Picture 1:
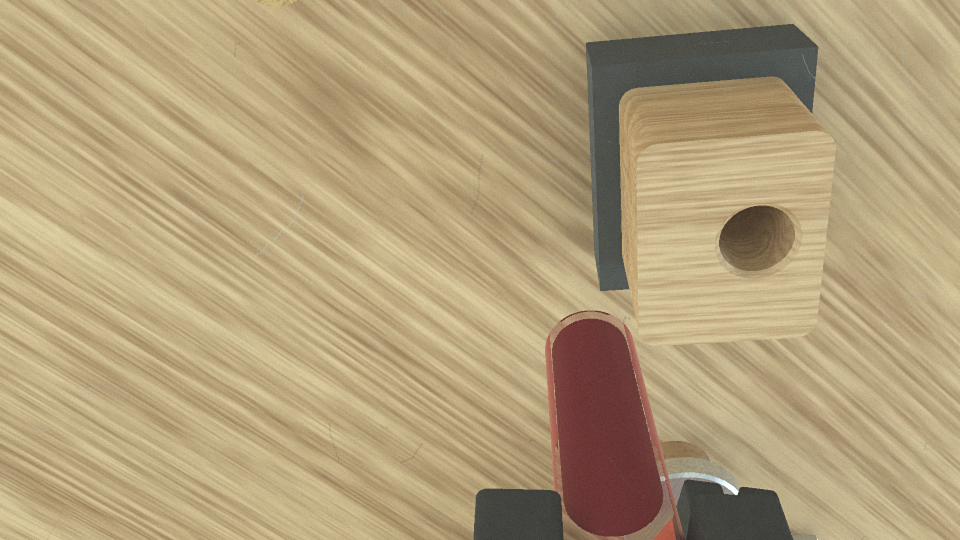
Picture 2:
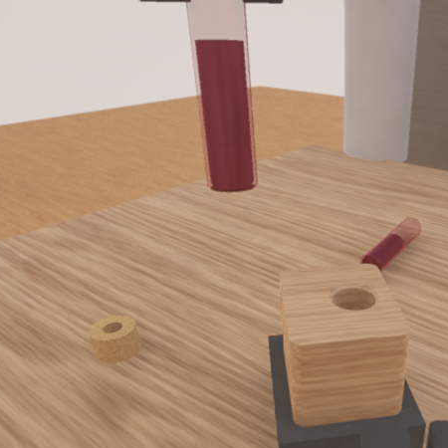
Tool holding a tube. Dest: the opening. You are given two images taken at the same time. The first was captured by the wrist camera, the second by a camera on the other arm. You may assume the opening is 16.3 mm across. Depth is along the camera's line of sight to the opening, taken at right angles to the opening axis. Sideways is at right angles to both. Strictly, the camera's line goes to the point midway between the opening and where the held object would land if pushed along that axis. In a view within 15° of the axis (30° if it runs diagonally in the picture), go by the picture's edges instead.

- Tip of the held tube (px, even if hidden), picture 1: (589,346)
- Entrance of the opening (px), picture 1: (758,241)
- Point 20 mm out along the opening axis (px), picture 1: (782,289)
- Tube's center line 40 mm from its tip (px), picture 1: (612,494)
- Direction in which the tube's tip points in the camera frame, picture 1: [0.04, -0.42, 0.91]
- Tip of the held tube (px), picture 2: (233,187)
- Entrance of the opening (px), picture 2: (354,296)
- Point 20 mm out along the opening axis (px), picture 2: (355,247)
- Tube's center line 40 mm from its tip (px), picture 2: (219,43)
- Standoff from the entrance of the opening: 41.9 mm
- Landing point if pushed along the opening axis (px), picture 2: (245,299)
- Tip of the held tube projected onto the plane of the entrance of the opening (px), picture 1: (575,236)
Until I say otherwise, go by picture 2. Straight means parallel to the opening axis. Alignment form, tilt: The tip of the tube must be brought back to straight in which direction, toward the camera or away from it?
The tip must be brought back 5° away from the camera.
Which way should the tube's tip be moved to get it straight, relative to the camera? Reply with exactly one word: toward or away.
away
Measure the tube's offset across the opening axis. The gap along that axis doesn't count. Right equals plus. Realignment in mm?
39.7 mm
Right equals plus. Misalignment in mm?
-39.7 mm
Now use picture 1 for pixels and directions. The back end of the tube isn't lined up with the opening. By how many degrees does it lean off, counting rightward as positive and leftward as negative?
+2°
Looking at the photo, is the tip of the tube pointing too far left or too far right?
It's pointing too far left.
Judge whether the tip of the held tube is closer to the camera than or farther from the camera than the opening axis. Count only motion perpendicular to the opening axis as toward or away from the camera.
Closer
